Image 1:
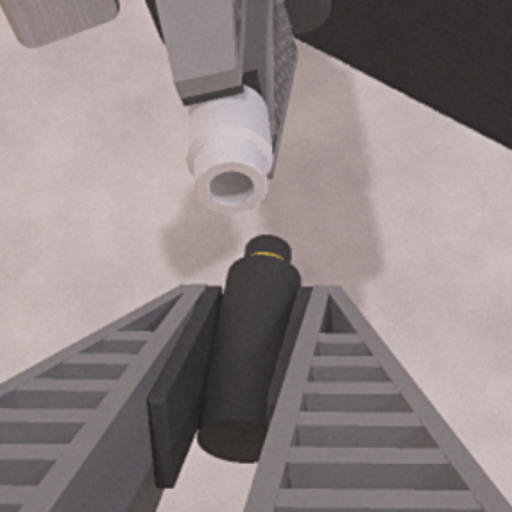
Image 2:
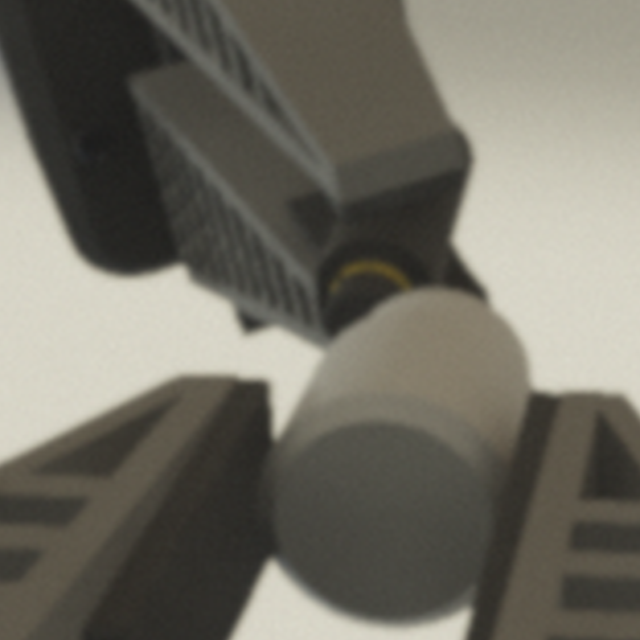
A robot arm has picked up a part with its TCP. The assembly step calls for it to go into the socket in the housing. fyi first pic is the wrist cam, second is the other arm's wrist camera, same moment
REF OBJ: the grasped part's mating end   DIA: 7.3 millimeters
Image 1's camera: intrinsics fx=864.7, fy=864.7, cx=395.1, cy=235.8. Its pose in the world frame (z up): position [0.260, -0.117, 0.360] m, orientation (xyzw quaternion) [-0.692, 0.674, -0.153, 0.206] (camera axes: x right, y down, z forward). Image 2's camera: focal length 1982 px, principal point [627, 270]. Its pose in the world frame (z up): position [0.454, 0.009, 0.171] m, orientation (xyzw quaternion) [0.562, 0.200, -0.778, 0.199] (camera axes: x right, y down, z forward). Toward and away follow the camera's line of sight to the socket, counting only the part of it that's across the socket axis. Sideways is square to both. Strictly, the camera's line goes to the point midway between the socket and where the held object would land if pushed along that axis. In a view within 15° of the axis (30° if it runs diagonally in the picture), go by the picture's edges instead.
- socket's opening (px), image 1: [231, 188]
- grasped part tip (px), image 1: [268, 249]
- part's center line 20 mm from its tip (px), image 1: [253, 356]
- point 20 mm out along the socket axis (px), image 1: [236, 265]
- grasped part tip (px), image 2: [363, 326]
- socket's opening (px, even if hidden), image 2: [440, 374]
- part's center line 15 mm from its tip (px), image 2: [391, 243]
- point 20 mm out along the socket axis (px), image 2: [476, 281]
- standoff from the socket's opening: 29 mm
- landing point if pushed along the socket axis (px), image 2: [291, 466]
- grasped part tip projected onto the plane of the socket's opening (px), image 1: [257, 132]
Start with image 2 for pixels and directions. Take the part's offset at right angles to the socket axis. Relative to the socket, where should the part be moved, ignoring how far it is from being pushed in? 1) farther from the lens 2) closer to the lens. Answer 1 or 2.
2
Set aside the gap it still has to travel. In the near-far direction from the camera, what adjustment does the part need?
Move it nearer the camera.
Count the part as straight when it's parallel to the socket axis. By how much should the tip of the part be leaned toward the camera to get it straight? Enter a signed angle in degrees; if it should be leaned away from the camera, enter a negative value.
10°
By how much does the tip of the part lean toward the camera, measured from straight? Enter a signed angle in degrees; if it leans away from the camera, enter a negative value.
-10°
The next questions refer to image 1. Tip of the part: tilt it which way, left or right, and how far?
10° to the left
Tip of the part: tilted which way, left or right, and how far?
10° to the right
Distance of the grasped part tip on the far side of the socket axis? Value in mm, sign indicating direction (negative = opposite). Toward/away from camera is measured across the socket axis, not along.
-13
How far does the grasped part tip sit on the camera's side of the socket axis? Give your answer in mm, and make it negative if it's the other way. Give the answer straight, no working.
13
